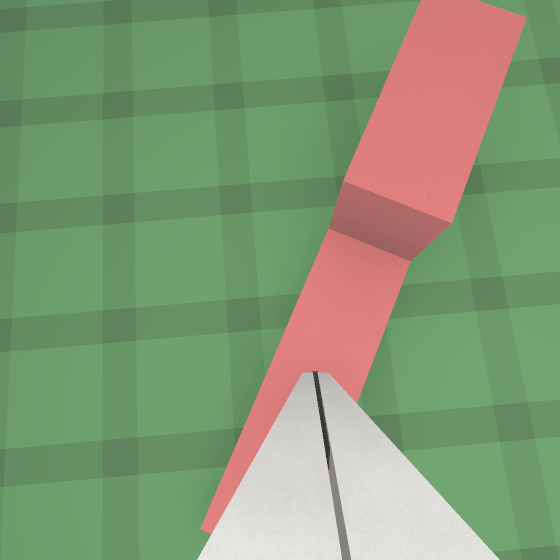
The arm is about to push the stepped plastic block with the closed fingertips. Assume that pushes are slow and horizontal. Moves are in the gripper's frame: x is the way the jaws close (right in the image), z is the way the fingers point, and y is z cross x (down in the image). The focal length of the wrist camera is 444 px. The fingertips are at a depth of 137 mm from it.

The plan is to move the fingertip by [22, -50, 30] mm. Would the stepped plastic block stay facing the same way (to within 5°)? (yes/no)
yes
